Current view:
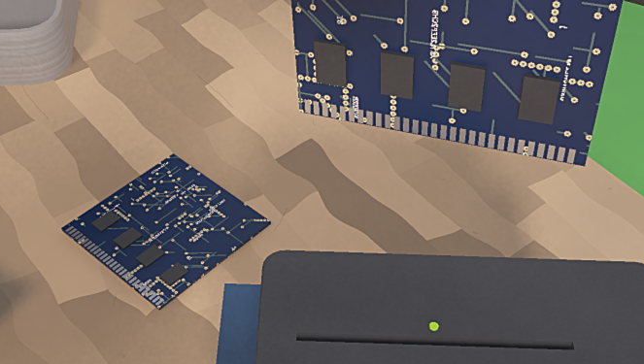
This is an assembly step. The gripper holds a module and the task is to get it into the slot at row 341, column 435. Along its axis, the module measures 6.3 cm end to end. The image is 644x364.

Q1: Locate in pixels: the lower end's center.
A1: [436, 136]
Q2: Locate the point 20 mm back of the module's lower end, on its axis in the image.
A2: [442, 57]
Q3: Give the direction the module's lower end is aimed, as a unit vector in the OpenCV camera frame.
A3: [0.06, 0.68, 0.73]
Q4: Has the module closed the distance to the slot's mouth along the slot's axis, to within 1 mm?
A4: No
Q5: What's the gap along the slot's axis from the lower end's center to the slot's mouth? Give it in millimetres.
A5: 37.9 mm
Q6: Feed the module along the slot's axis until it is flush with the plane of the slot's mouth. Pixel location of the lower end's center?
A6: [416, 254]
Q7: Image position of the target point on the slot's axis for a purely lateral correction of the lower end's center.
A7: [460, 226]
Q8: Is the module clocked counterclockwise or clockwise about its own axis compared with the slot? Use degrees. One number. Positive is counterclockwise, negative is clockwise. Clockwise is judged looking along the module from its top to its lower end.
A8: -19
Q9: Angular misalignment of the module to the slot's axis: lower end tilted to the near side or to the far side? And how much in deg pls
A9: 0°
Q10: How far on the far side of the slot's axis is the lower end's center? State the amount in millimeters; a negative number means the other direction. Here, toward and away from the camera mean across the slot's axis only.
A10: +24.3
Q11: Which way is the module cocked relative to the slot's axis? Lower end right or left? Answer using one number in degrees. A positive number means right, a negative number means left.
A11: +5
